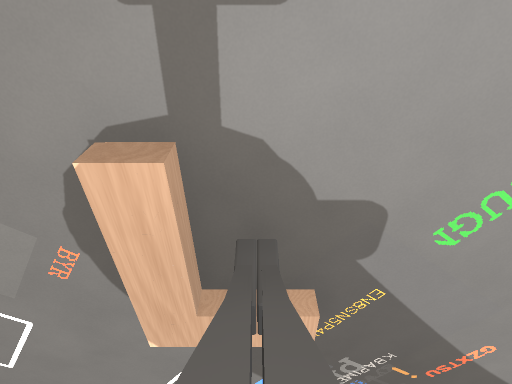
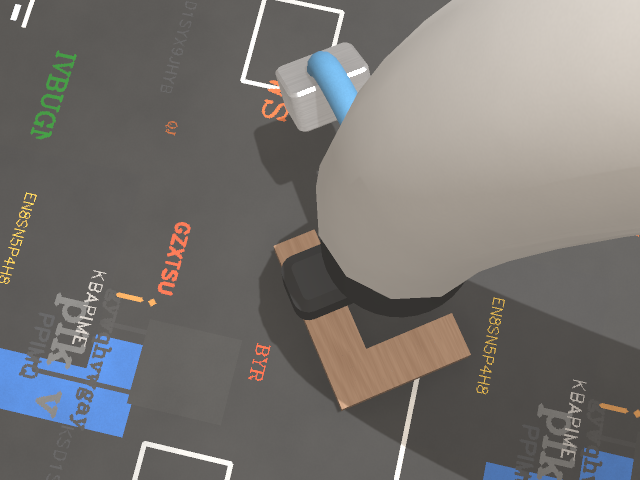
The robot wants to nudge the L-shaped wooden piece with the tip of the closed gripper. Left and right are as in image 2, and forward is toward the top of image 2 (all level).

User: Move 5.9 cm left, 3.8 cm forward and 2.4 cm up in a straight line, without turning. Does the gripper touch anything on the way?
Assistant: No
